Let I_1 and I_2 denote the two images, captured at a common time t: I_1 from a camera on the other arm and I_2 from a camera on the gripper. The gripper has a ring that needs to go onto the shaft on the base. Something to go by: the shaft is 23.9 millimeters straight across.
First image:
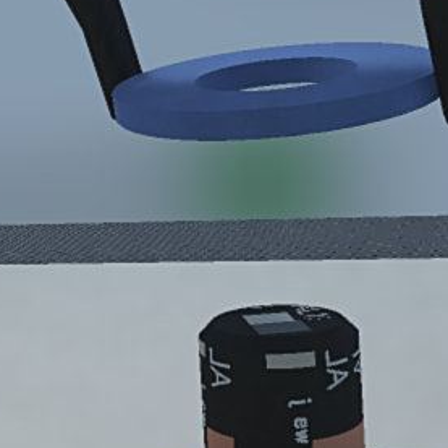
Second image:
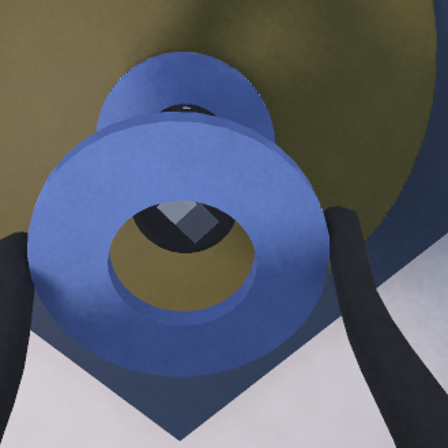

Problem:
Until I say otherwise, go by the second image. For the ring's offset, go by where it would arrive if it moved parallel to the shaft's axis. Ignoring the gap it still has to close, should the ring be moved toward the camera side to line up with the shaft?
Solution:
No
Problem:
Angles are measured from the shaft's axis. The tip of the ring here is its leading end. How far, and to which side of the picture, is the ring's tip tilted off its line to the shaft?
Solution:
2° to the left
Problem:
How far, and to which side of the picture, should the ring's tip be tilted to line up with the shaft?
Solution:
2° to the right
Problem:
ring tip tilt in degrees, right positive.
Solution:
-2
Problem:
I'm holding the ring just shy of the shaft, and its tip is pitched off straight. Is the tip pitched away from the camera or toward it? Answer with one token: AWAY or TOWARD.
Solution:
TOWARD
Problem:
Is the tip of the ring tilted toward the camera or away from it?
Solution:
toward
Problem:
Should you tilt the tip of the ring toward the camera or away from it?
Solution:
away
